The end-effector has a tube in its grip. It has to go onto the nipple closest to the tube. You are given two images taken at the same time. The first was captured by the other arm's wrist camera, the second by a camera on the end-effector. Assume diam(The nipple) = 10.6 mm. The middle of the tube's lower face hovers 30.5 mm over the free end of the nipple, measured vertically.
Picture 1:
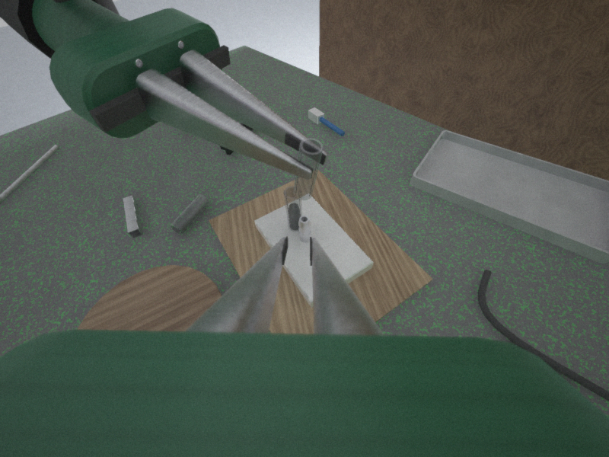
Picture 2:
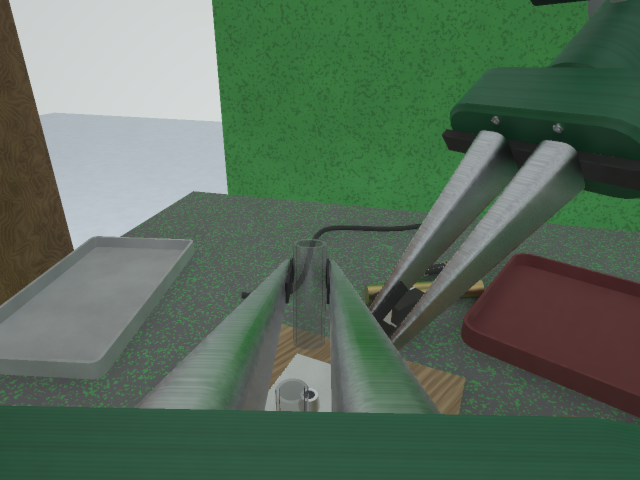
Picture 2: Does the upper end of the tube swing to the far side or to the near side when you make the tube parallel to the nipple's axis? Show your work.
Lower end at [309, 342]
30 mm back along its center line: [309, 277]
If it were straight, that would be at [309, 282]
The difference has a component of 6.7 px to the far side
At about 1.23 px/mm, that's 6.7 / 1.23 = 5.4 mm
Its upper end leans asin(5.4 / 30) = 10° that way, so its lower end points to the near side
Answer: Near side

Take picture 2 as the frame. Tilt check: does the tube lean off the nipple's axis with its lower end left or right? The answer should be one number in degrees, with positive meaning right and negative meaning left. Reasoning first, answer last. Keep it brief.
Lower end at [309, 342]
30 mm back along its center line: [309, 277]
If it were straight, that would be at [309, 282]
The difference has a component of 0.4 px right
At about 2.42 px/mm, that's 0.4 / 2.42 = 0.2 mm
Its upper end leans asin(0.2 / 30) = 0° that way
Answer: 0

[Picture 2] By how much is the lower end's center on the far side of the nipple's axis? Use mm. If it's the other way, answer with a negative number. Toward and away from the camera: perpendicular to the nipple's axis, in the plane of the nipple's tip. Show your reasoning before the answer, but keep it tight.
Picture 2: lower end at [309, 342], nipple at [309, 394]
Picture 1: lower end at [302, 193], nipple at [304, 219]
Let g be the gap along the axis, d the offset away from picture 2's camera, and s the offset to the right in picture 2
s ≈ -0.1 mm
In picture 2 it looks 21.5 mm out along the axis: 0.71 g + 0.71 d = 21.5
In picture 1 it looks 19.1 mm out along the axis: 0.62 g - 0.43 d - 0.65 s = 19.1
Solving: g = 30.5 mm, d = -0.2 mm
Answer: -0.2
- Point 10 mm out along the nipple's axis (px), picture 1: [303, 211]
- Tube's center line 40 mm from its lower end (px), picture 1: [310, 152]
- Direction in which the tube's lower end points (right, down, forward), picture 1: [-0.12, 0.52, 0.85]
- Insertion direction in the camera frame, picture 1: [0.03, 0.61, 0.79]
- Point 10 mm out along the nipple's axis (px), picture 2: [309, 378]
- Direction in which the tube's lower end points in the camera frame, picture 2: [-0.01, 0.97, 0.25]
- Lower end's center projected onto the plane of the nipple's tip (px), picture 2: [308, 394]
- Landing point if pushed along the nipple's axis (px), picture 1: [304, 219]
